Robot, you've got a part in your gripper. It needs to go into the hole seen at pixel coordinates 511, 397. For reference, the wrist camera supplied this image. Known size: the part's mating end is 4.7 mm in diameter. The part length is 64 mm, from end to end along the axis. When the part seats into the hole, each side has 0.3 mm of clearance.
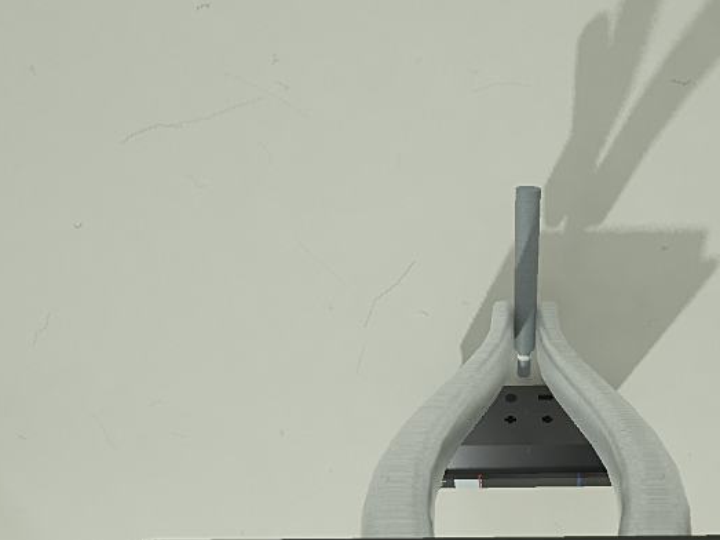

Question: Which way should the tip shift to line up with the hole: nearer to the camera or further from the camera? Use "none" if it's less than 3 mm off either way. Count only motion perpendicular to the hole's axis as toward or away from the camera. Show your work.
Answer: Tip at [523, 374], hole at [511, 397]
Gap along the axis ≈ 17.1 mm
Pushed straight in, it lands at [524, 412]
Its miss has a component of 14.5 px nearer to the camera
Scale that way ≈ 1.59 px/mm
Offset = 14.5 / 1.59 = 9.1 mm
Final answer: further
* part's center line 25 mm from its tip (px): [525, 310]
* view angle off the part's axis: 56°
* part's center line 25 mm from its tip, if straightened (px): [523, 310]
